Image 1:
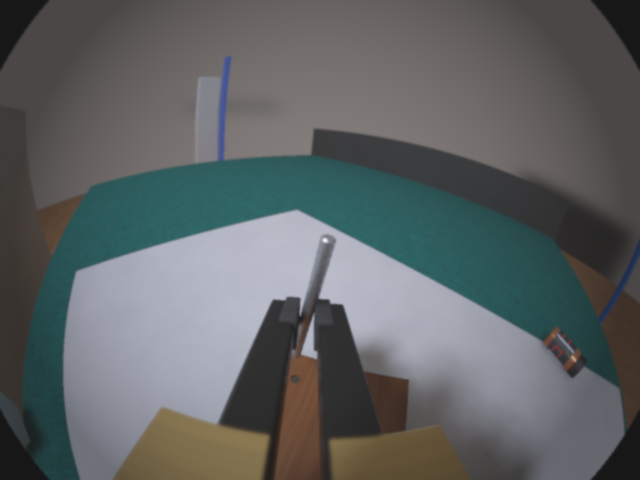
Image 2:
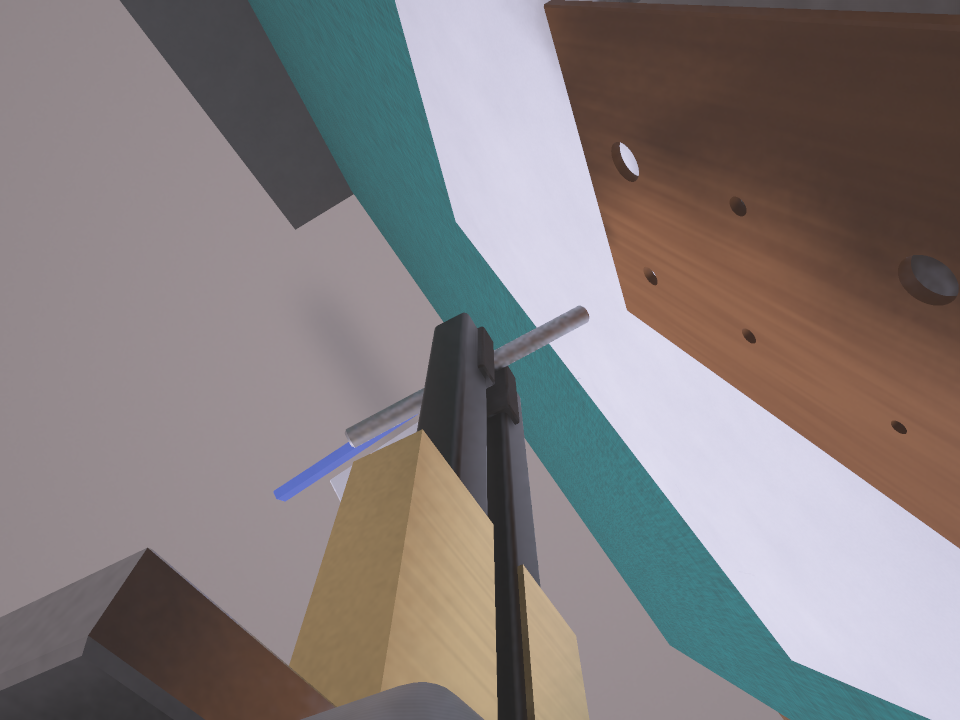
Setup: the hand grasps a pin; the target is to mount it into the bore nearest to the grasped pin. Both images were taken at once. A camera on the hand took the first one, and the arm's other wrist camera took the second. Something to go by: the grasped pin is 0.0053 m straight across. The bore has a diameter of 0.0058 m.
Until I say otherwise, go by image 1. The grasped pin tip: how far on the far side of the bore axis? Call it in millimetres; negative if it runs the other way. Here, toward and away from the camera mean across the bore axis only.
5.1
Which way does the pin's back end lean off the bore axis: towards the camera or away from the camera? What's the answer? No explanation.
Towards
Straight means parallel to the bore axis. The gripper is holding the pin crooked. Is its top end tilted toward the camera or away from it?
toward
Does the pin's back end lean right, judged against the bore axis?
Yes
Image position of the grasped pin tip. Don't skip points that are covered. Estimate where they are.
[295, 354]
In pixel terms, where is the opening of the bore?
[295, 378]
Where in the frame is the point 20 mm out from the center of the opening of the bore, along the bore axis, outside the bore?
[296, 362]
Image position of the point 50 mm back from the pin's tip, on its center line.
[315, 286]
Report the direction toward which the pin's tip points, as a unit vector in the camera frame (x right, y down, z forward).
[-0.22, 0.85, 0.48]
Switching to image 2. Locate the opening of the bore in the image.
[650, 276]
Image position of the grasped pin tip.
[585, 312]
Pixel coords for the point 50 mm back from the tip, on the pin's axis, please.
[423, 399]
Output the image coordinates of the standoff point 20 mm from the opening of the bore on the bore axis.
[589, 316]
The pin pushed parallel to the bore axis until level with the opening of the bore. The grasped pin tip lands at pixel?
[641, 275]
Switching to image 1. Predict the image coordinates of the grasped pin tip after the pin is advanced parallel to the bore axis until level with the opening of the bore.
[294, 371]
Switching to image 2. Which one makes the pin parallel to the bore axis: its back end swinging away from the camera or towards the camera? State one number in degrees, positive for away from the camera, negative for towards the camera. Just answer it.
4.5
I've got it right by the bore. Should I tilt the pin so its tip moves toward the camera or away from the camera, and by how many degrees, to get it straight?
Tip toward the camera, 4.5°
